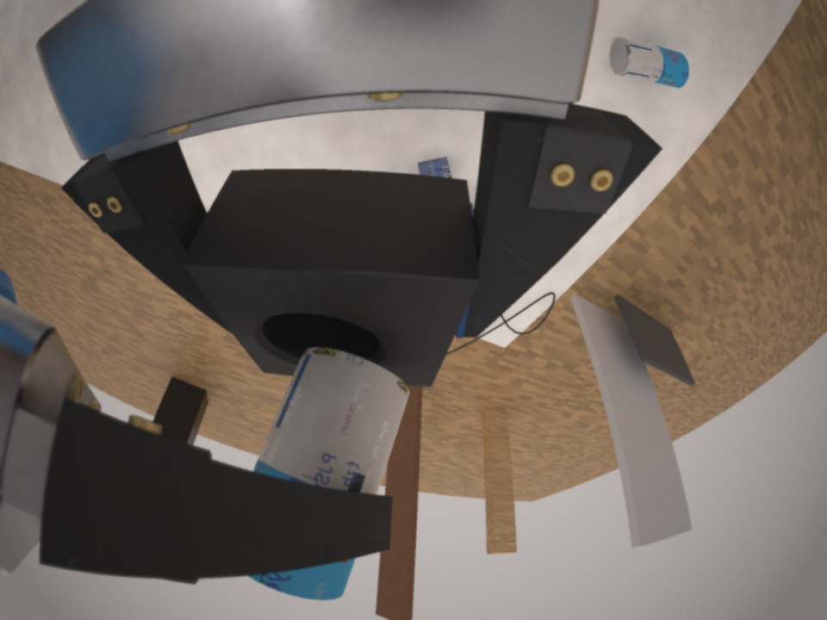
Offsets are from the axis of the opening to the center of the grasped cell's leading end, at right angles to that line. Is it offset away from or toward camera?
Away

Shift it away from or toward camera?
Toward

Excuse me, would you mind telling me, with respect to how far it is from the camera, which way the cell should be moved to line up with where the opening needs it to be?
Nearer the camera

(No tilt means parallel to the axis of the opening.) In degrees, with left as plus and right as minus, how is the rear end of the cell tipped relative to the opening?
+15°

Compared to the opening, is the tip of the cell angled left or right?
Right.

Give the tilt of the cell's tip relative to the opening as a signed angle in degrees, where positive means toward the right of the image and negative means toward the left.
+15°

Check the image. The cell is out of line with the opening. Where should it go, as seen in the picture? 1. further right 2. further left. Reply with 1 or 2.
2
